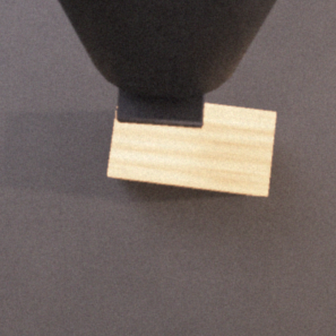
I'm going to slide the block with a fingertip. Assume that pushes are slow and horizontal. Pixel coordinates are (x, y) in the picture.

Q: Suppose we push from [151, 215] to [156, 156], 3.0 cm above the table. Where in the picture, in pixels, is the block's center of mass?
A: [189, 148]

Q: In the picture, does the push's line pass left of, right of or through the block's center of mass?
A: Left of it

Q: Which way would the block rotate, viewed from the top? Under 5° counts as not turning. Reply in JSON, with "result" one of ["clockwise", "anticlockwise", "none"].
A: {"result": "clockwise"}
